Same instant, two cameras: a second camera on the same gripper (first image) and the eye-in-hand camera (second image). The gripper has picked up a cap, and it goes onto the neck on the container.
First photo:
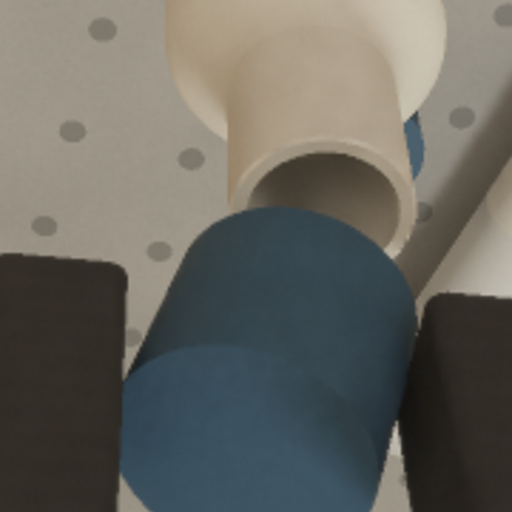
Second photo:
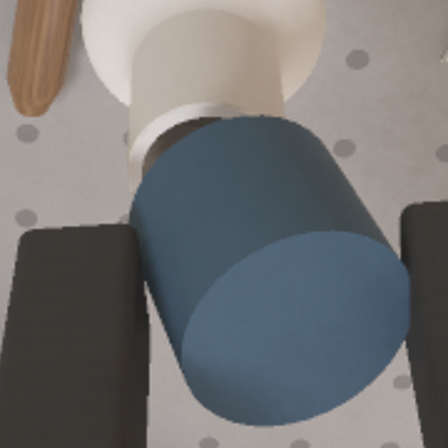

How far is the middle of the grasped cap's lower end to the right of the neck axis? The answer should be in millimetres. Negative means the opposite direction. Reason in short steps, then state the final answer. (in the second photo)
Leading end at [234, 207], neck at [209, 172]
Gap along the axis ≈ 8.4 mm
Pushed straight on, it lands at [231, 148]
Its miss has a component of 22.9 px to the right
Scale that way ≈ 11.19 px/mm
Offset = 22.9 / 11.19 = 2.0 mm
So: 2.0
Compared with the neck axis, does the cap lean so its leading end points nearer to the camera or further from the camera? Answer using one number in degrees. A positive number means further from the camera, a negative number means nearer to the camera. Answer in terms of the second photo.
0
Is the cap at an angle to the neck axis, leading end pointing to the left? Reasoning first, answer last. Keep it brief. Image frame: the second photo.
Leading end at [234, 207]
10 mm back along its center line: [273, 280]
If it were straight, that would be at [239, 285]
The difference has a component of 34.4 px to the right
At about 12.82 px/mm, that's 34.4 / 12.82 = 2.7 mm
Its tail end leans asin(2.7 / 10) = 16° that way, so its leading end points to the left
So: Yes
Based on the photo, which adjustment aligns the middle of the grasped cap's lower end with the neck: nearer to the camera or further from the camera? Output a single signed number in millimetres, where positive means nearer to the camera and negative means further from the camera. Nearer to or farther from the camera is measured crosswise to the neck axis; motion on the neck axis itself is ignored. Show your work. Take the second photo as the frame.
The second photo: leading end at [234, 207], neck at [209, 172]
The first photo: leading end at [295, 308], neck at [322, 215]
Let g be the gap along the axis, d the offset away from the second photo's camera, and s the offset to the right in the second photo
s ≈ 2.0 mm
In the second photo it looks 2.9 mm out along the axis: 0.59 g + 0.81 d - 0.01 s = 2.9
In the first photo it looks 6.6 mm out along the axis: 0.61 g - 0.76 d - 0.22 s = 6.6
Solving: g = 8.4 mm, d = -2.5 mm
So: -2.5
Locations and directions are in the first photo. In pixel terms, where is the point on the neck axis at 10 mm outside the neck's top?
[331, 299]
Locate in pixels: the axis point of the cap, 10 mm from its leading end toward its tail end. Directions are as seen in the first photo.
[264, 395]
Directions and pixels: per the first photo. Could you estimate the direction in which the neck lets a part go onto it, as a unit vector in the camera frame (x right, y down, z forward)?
[-0.03, -0.53, 0.85]
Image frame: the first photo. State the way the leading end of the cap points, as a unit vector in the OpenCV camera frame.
[0.24, -0.48, 0.84]
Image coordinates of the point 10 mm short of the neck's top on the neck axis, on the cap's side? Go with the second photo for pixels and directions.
[211, 243]
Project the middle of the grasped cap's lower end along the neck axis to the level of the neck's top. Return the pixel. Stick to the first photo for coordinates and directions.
[291, 237]
